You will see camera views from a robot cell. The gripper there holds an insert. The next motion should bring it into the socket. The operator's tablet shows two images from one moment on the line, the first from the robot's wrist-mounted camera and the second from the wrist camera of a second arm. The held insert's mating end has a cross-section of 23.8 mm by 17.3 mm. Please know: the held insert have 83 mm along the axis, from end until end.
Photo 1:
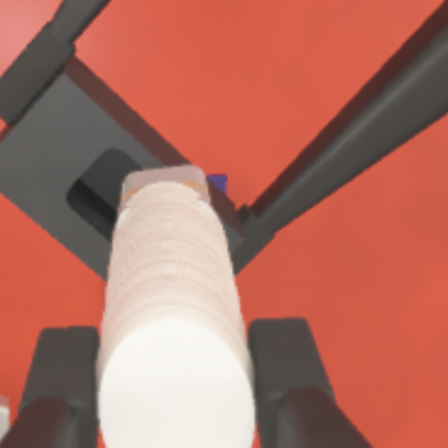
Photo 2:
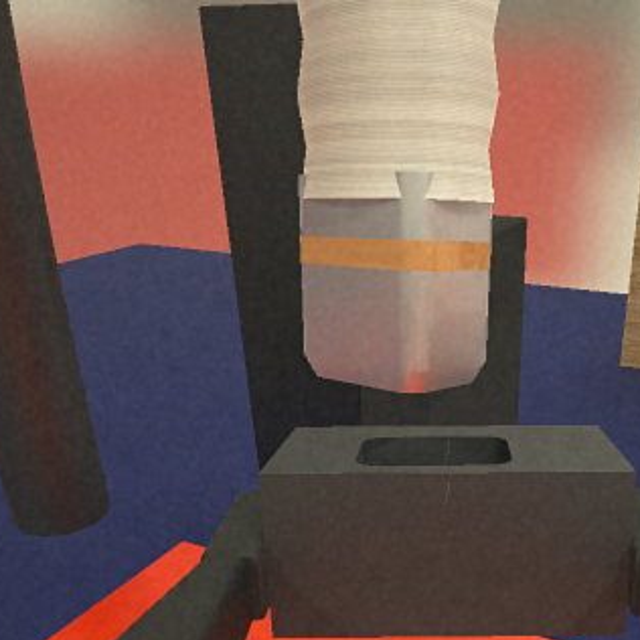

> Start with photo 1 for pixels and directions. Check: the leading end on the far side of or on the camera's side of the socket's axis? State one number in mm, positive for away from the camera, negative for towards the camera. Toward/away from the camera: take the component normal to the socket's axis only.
-1

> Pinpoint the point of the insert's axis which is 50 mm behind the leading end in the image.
(172, 313)

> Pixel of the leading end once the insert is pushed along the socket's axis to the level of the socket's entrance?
(167, 199)

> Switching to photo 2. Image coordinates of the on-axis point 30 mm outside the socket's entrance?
(432, 256)

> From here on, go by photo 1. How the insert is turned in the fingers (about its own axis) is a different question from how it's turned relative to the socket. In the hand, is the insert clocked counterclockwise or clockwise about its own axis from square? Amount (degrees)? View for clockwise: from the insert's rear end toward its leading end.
counterclockwise, 5°

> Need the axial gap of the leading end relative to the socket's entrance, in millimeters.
13 mm

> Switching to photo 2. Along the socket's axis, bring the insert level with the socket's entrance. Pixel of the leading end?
(396, 462)

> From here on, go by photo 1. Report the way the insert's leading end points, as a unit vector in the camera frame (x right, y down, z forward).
[-0.01, -0.39, 0.92]

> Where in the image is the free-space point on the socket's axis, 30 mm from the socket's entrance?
(124, 255)

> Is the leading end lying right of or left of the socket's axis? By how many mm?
right, 9 mm

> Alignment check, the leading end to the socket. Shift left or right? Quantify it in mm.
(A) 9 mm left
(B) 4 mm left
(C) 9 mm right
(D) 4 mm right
A

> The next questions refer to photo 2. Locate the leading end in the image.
(394, 377)

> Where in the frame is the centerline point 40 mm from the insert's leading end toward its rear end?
(395, 73)

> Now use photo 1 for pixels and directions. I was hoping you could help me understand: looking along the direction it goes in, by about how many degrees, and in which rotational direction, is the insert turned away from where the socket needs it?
39° clockwise

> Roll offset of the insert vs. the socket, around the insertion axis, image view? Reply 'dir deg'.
cw 39

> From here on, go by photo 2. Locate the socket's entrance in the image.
(434, 450)

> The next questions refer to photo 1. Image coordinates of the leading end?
(169, 219)

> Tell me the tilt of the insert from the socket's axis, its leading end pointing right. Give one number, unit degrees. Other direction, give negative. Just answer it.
1

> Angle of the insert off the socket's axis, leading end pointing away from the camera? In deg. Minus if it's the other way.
2

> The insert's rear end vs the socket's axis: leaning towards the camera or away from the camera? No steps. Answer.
towards

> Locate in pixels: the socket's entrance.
(126, 206)
